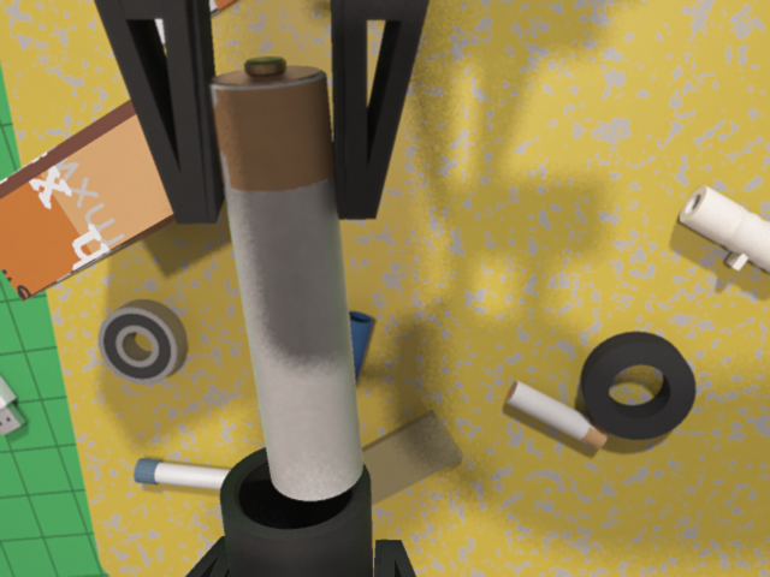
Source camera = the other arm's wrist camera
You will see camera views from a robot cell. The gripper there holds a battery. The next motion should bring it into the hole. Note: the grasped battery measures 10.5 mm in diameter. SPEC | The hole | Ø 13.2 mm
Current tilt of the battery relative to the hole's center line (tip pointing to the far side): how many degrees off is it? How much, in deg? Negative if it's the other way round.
1
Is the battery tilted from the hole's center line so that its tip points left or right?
right
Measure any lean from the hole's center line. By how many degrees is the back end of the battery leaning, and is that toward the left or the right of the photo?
3°, toward the left.
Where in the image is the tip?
(317, 471)
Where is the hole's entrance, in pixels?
(296, 485)
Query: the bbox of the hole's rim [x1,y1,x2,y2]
[238, 450, 353, 525]
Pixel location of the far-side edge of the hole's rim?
(294, 450)
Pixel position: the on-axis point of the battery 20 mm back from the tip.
(297, 316)
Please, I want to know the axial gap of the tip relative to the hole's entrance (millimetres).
2.0
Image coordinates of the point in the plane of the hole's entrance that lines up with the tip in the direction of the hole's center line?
(318, 485)
